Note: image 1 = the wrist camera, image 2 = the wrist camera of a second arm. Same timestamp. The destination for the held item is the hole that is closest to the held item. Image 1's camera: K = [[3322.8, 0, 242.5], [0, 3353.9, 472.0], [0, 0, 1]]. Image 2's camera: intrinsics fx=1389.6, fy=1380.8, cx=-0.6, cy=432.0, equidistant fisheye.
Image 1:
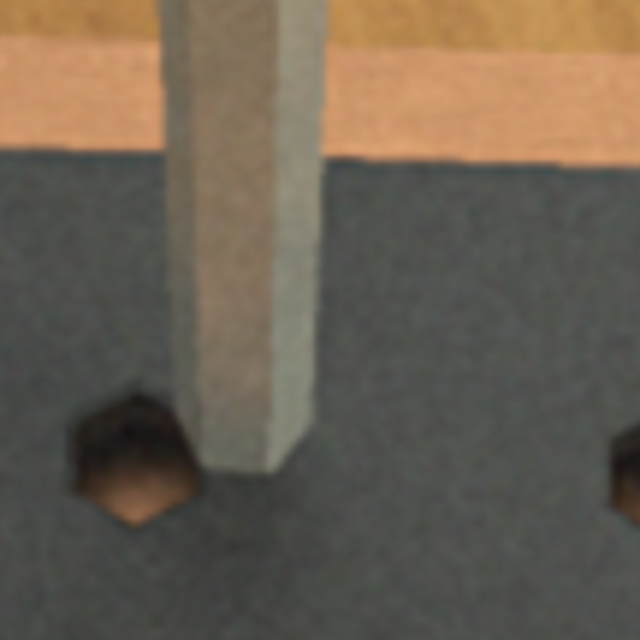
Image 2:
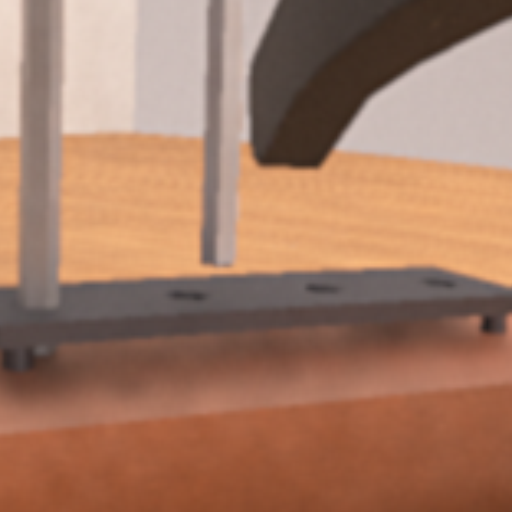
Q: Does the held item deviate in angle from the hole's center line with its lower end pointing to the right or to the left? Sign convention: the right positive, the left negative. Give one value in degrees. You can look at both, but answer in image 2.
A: 0
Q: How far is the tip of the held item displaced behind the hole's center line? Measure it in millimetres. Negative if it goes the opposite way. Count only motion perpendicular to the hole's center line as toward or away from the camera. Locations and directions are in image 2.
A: 2.4
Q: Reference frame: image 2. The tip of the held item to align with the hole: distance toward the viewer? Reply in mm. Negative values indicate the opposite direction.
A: 2.4
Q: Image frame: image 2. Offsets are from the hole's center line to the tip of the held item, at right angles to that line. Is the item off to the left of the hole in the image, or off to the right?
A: It's off to the right.
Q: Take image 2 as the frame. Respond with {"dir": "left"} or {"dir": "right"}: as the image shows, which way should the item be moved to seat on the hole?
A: {"dir": "left"}
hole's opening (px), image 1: (137, 453)
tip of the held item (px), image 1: (242, 420)
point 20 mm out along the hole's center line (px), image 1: (123, 262)
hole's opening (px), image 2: (187, 295)
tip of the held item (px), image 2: (217, 264)
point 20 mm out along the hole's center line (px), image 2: (191, 173)
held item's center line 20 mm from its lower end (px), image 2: (222, 143)
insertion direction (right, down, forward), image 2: [-0.01, 0.96, 0.28]
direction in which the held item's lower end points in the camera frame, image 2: [-0.01, 0.96, 0.28]
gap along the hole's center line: 4.9 mm
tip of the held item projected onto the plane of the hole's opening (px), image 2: (216, 293)
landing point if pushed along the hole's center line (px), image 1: (242, 463)
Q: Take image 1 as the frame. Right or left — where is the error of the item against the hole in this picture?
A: Right
